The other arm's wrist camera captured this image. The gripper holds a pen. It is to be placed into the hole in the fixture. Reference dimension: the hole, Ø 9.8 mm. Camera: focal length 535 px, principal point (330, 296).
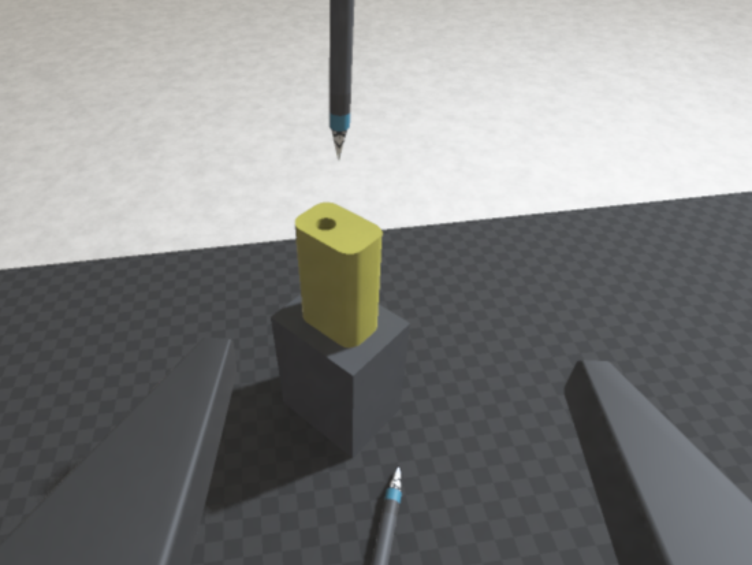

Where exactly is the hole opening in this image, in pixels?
(325, 224)
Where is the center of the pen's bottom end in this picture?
(338, 160)
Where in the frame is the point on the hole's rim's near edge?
(325, 230)
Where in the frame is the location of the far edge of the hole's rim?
(325, 217)
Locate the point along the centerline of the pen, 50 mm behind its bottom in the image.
(341, 30)
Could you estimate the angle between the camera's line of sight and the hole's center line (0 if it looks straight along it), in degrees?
53.1 degrees
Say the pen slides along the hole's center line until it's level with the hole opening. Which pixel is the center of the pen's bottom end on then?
(339, 225)
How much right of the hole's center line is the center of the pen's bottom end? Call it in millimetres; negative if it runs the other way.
6
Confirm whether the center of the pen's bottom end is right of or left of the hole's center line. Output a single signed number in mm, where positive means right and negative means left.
6
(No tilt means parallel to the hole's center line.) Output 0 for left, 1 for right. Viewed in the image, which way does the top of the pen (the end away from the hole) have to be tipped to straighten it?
0
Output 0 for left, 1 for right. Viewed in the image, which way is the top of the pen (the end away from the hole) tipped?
1
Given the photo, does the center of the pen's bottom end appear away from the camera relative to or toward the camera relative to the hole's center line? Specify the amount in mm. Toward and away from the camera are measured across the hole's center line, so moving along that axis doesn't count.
Toward, 2 mm
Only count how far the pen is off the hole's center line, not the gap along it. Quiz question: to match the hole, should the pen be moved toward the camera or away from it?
Away from it
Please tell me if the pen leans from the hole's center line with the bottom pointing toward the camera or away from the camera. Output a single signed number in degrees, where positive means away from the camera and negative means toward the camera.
-0.6
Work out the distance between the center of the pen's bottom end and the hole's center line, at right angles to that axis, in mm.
7 mm
